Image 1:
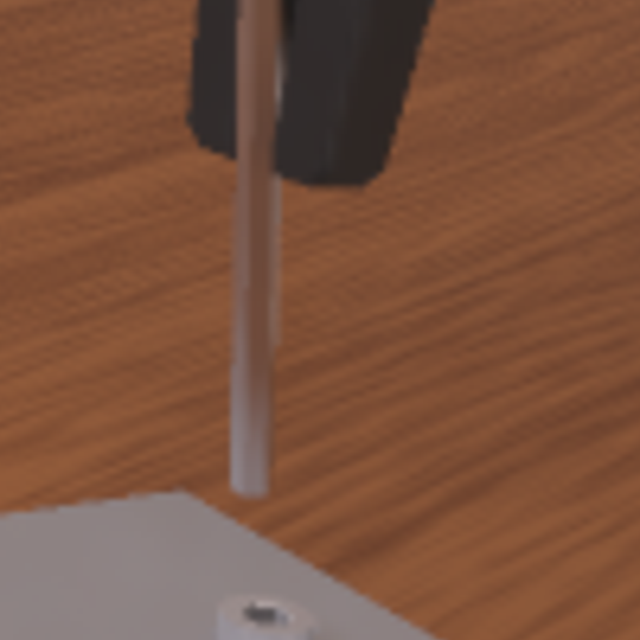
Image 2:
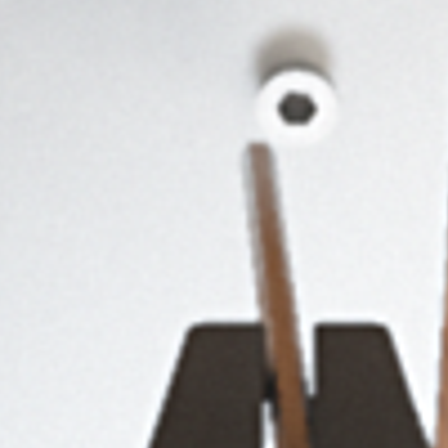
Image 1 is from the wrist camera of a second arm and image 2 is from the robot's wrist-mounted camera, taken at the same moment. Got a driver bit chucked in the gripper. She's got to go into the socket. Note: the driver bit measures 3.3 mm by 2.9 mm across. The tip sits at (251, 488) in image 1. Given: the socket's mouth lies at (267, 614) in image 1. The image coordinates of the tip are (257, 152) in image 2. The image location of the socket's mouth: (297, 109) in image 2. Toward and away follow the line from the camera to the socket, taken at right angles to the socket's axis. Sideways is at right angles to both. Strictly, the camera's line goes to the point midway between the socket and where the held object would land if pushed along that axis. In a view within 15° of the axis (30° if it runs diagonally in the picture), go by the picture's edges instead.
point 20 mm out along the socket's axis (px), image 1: (294, 376)
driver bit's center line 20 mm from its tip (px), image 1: (256, 264)
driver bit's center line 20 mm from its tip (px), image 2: (276, 300)
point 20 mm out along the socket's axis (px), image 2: (297, 210)
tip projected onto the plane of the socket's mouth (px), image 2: (259, 107)
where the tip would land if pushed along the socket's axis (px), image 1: (239, 596)
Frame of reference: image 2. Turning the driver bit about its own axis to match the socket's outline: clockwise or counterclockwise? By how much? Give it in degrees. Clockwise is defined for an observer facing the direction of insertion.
Hard to tell from this view: somewhere between 8° clockwise and 24° counterclockwise. I'd look again from closer, or from another side.
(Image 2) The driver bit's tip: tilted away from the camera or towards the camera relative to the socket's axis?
towards
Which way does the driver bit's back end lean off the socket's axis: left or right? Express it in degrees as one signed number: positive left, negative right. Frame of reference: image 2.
-5
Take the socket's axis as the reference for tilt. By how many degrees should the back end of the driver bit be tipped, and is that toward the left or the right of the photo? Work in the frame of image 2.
5°, toward the left.
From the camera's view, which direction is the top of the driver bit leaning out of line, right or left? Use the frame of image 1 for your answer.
Left
